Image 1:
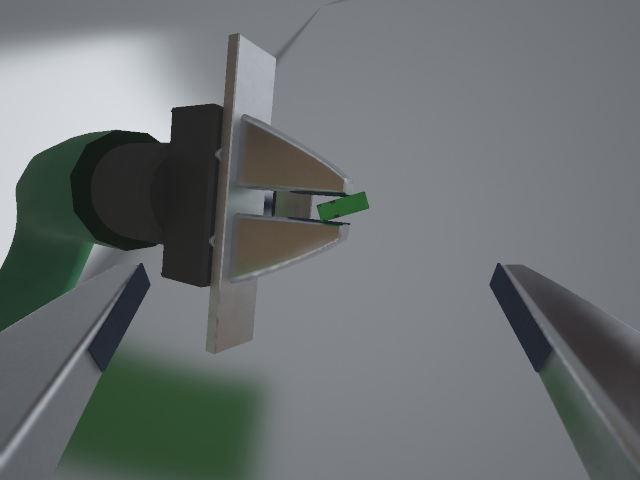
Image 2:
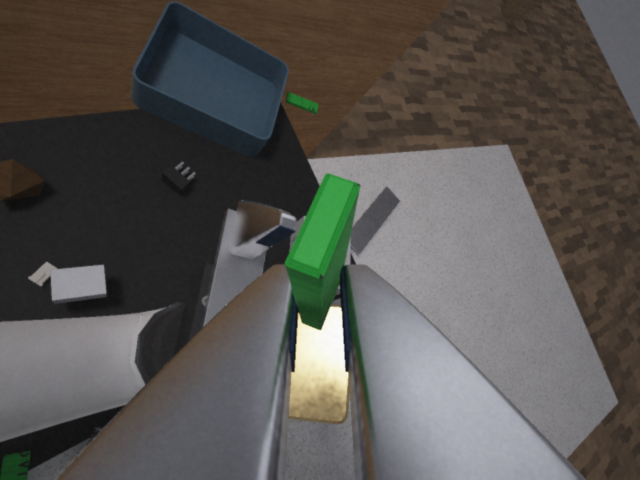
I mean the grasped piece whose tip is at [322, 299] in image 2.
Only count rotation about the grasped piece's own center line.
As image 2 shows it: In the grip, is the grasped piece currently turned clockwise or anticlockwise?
Clockwise

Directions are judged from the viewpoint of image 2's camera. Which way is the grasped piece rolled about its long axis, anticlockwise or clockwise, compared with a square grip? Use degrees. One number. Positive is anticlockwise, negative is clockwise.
-22

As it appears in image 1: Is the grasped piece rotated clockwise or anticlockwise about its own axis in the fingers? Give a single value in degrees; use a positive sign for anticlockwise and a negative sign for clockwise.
22
